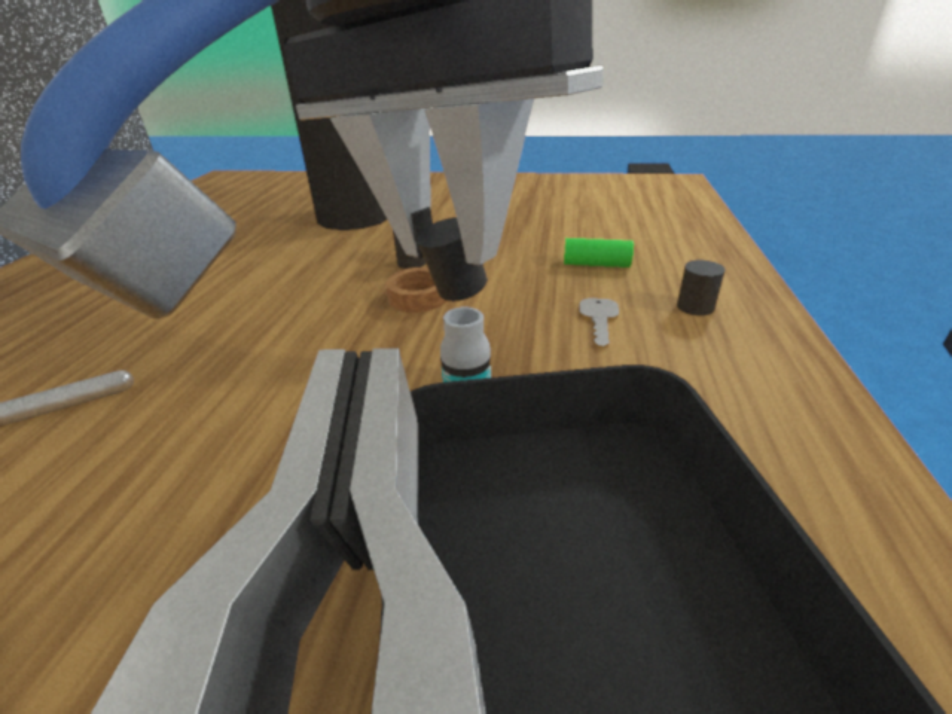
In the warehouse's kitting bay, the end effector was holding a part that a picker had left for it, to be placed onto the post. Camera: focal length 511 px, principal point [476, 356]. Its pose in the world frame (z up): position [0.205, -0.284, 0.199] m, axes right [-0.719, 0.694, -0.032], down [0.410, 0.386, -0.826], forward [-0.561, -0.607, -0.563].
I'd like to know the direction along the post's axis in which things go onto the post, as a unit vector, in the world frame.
[0.00, 0.00, -1.00]

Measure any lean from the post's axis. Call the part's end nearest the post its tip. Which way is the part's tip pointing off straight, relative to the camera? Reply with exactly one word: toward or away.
away

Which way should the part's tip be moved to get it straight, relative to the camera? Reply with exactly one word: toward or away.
toward

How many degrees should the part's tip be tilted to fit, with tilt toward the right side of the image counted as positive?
-14°

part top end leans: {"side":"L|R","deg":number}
{"side":"L","deg":14}

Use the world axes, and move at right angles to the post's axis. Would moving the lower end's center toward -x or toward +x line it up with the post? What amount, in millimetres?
-x, 1.9 mm

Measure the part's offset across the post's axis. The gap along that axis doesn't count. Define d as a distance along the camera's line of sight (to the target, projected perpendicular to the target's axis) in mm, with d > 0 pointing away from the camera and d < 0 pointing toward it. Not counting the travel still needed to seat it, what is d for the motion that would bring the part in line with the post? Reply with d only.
3.5

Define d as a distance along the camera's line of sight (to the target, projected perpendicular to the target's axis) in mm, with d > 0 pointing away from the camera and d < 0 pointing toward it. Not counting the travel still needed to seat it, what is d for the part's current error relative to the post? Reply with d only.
-3.5
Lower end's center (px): [462, 285]
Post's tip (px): [463, 316]
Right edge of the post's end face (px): [483, 315]
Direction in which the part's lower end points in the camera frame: [0.27, 0.72, 0.64]
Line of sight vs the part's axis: 58°
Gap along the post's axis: 18.1 mm
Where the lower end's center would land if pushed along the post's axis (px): [464, 320]
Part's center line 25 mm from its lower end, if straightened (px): [460, 233]
